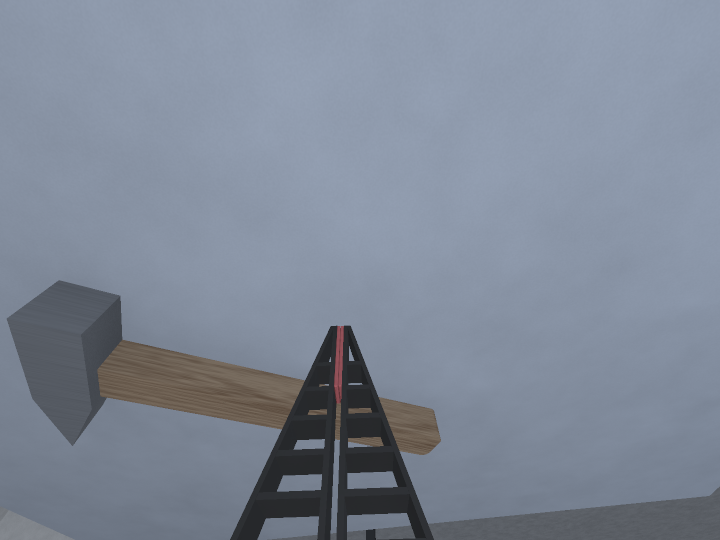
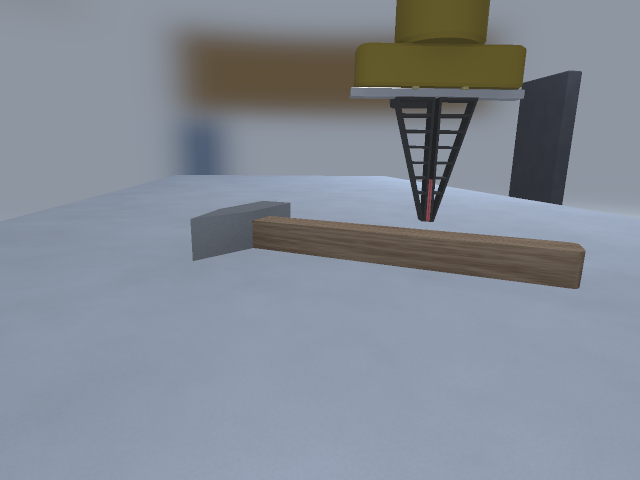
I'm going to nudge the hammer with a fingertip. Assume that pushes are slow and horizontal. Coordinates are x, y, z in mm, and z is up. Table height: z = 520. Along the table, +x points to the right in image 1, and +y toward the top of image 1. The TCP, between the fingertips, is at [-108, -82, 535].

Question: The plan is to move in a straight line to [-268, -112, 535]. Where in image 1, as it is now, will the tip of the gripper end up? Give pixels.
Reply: [29, 380]

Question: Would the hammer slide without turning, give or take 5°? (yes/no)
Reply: no
